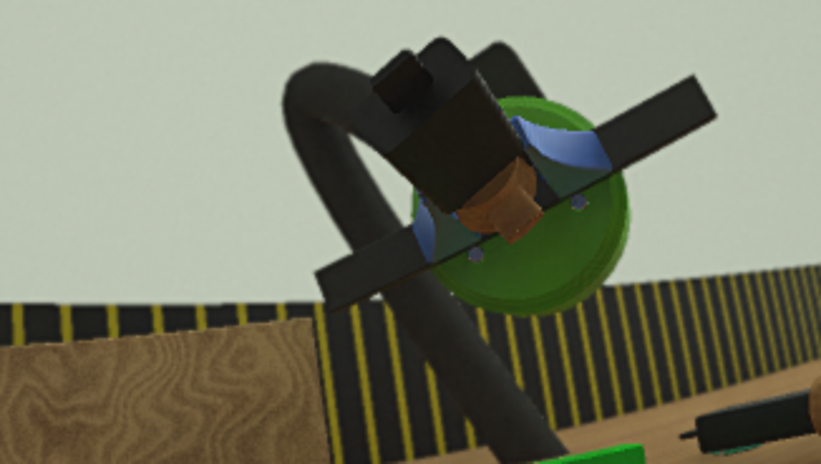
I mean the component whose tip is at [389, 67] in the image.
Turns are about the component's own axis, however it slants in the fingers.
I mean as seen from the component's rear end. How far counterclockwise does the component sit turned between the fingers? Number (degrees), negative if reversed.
-15

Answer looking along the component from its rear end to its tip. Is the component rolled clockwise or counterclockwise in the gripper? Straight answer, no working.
clockwise

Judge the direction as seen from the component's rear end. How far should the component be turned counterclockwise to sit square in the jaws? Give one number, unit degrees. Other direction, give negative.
15

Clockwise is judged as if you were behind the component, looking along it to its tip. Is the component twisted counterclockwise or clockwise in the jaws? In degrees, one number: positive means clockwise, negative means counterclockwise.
15
